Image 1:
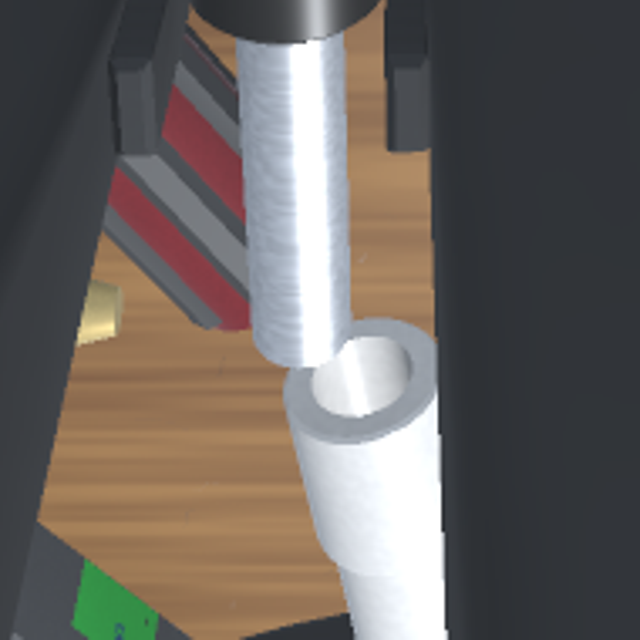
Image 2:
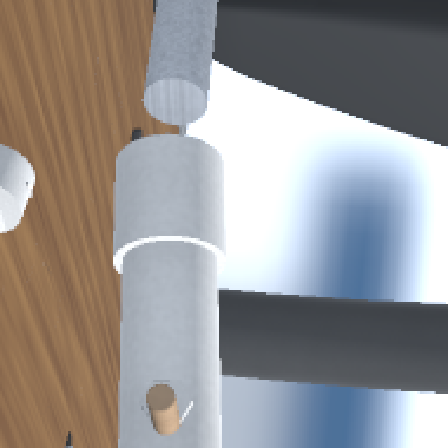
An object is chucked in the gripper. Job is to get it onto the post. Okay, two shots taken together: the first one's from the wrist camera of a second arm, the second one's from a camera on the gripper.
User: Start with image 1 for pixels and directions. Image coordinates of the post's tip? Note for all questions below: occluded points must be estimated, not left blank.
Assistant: (301, 327)

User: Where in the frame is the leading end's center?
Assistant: (362, 374)

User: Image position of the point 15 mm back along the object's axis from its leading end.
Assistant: (402, 547)

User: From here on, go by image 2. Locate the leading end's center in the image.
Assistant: (170, 162)

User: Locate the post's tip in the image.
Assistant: (175, 102)

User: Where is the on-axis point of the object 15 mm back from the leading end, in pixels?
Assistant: (170, 297)

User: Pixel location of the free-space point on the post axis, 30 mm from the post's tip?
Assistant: (145, 357)

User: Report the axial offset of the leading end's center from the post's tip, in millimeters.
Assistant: 5

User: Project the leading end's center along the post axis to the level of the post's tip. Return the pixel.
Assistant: (173, 129)

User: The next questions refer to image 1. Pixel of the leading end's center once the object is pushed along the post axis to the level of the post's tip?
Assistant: (360, 322)

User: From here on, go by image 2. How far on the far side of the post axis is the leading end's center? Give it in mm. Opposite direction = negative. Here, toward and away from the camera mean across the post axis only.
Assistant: 4

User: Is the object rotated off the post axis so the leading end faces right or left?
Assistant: Left

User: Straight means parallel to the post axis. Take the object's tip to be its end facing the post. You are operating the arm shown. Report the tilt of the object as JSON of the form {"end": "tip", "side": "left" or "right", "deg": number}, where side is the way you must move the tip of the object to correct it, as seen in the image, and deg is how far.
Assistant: {"end": "tip", "side": "right", "deg": 6}

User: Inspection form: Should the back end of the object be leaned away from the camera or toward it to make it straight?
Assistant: The back end should be leaned 9° toward the camera.
